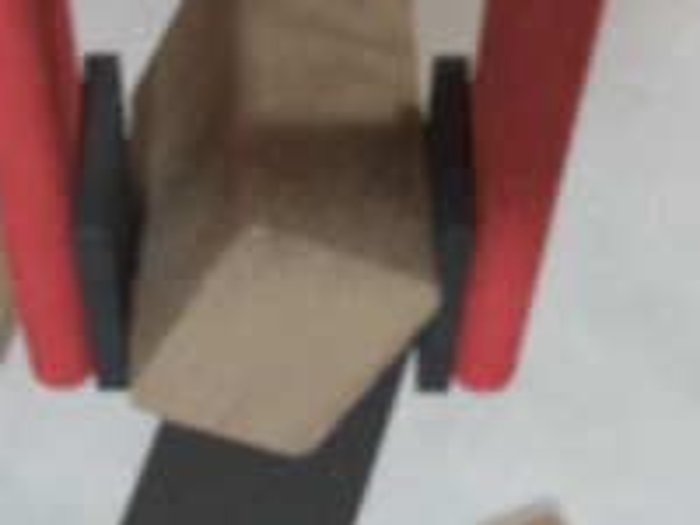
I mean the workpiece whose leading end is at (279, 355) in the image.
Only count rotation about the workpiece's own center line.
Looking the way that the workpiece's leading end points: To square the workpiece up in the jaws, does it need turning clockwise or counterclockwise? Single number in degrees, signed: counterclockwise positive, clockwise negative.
-28
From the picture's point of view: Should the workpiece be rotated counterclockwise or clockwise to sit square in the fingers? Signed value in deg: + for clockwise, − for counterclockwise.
-28
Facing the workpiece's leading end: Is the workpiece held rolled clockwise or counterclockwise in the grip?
Clockwise
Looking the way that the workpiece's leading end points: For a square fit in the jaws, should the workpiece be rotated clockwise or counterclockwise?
Clockwise
